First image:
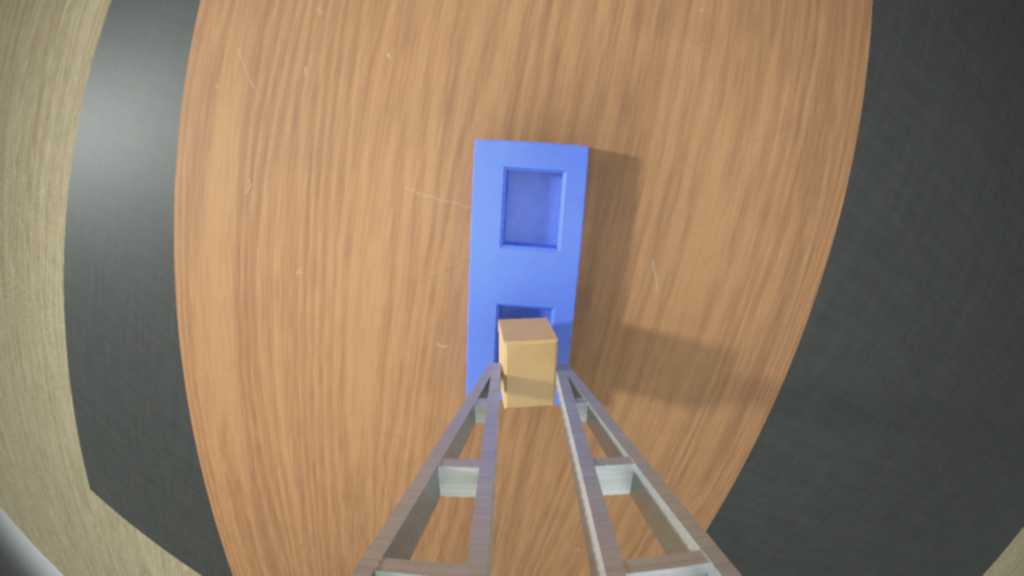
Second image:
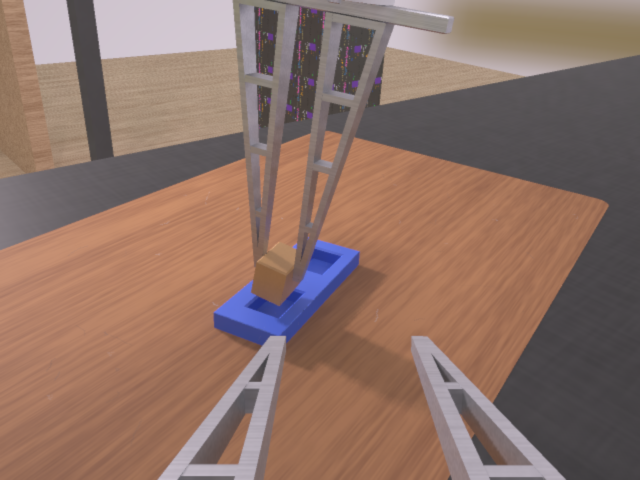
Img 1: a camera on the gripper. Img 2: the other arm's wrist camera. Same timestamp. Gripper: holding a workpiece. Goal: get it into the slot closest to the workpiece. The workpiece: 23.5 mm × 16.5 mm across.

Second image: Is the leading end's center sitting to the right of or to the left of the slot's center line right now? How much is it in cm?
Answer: 0.0 cm
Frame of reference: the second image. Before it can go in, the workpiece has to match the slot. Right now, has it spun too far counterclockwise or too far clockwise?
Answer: counterclockwise
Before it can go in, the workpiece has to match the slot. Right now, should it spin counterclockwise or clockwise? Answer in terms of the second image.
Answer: clockwise
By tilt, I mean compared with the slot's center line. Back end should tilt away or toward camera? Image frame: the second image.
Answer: away
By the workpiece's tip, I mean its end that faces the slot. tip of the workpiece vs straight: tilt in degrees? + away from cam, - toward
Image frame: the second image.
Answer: +5°
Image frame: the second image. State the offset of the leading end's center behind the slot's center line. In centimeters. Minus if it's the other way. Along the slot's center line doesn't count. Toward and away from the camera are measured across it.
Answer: 0.0
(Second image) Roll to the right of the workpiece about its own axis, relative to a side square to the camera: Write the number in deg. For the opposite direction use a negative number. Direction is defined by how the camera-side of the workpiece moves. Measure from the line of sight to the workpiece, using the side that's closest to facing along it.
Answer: -20
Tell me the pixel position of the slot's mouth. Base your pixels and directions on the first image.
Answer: (523, 342)
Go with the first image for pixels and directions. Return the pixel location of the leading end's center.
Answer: (522, 349)
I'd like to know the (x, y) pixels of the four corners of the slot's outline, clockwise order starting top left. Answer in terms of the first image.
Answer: (499, 306), (552, 310), (545, 375), (496, 371)
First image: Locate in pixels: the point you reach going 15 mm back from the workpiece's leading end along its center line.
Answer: (528, 368)
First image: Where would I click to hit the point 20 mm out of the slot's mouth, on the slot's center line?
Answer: (519, 366)
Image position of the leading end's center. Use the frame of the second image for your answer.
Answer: (275, 289)
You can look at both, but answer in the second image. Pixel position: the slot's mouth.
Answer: (275, 299)
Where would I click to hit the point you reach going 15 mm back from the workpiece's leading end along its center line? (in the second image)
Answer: (280, 265)
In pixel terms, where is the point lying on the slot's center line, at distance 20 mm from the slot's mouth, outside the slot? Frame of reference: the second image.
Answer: (276, 265)
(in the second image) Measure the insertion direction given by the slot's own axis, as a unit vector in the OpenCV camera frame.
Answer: [-0.05, 0.88, 0.47]
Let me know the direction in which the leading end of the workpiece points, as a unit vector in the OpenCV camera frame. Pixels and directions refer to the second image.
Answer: [-0.22, 0.82, 0.53]
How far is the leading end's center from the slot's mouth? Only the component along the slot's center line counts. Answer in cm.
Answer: 0.6 cm
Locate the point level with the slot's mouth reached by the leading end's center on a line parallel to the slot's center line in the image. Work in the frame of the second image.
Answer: (275, 299)
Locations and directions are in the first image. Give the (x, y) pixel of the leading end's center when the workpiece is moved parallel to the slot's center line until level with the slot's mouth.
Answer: (523, 342)
